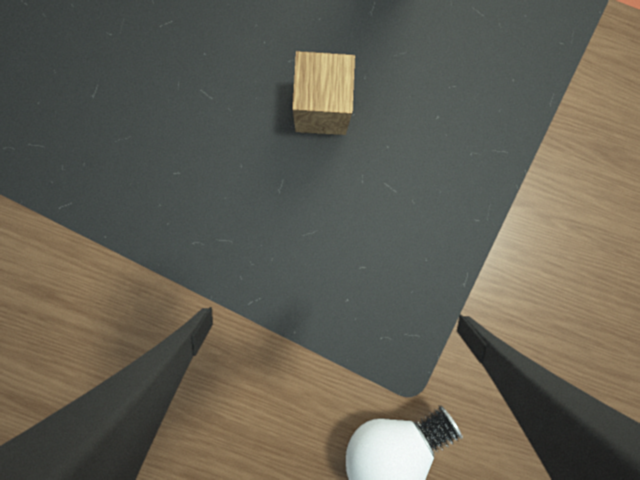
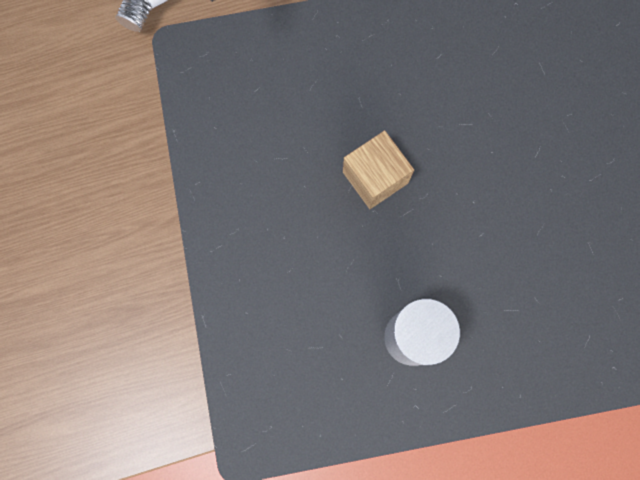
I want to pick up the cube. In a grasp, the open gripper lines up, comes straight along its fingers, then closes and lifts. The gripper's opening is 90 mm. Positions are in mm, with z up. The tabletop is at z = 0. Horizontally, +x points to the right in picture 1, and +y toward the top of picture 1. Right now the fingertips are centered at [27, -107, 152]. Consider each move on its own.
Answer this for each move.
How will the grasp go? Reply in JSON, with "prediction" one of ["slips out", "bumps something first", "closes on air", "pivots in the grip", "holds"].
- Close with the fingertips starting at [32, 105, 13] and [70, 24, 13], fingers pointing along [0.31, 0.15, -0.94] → {"prediction": "slips out"}
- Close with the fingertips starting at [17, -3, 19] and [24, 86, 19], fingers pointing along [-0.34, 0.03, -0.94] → {"prediction": "holds"}
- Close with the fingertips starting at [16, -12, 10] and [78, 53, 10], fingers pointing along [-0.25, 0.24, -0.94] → {"prediction": "slips out"}
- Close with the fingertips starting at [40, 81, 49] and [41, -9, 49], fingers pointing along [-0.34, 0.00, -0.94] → {"prediction": "closes on air"}
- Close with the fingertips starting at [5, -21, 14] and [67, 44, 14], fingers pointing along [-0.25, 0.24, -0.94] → {"prediction": "slips out"}
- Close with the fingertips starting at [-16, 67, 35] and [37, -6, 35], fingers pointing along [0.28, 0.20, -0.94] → {"prediction": "slips out"}
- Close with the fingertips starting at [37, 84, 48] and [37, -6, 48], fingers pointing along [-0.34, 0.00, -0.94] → {"prediction": "closes on air"}
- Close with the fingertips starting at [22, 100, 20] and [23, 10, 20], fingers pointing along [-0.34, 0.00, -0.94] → {"prediction": "holds"}
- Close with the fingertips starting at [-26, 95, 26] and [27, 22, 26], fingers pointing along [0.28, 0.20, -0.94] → {"prediction": "bumps something first"}
